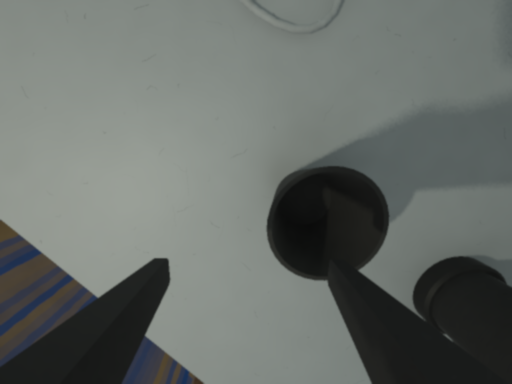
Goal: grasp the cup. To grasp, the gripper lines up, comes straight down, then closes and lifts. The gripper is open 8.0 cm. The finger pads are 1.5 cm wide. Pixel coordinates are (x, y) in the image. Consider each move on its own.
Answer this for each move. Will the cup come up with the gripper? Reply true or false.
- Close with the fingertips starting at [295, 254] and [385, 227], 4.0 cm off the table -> false
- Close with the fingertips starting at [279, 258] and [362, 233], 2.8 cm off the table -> false
